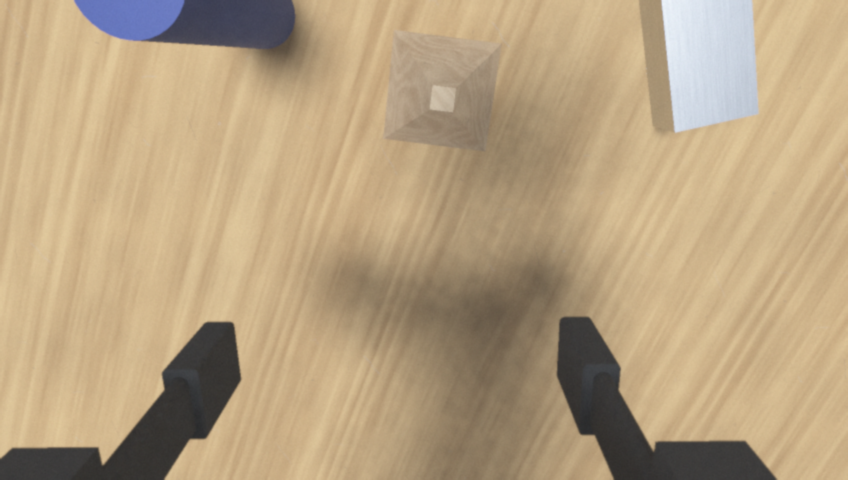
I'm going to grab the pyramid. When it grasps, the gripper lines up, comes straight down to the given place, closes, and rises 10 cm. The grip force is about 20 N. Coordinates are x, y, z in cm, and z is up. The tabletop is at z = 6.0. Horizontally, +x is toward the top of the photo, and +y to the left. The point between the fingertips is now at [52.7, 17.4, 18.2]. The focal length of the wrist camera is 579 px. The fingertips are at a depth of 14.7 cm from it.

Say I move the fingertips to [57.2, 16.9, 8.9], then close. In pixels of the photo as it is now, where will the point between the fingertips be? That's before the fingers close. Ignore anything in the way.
[423, 127]

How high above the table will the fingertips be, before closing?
2.9 cm

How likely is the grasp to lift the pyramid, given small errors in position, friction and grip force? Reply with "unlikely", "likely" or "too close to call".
likely
